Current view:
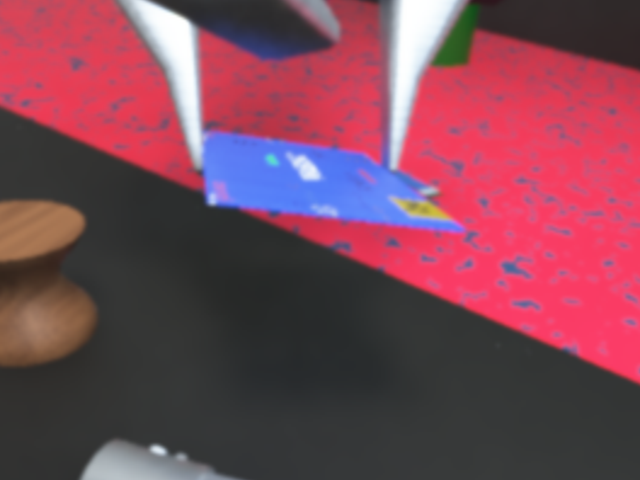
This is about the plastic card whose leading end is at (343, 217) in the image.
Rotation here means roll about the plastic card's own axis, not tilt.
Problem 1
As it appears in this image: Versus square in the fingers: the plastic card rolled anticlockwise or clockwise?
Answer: clockwise
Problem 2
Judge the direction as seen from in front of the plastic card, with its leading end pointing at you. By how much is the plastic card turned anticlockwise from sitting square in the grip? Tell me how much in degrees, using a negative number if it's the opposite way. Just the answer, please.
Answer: -7.6
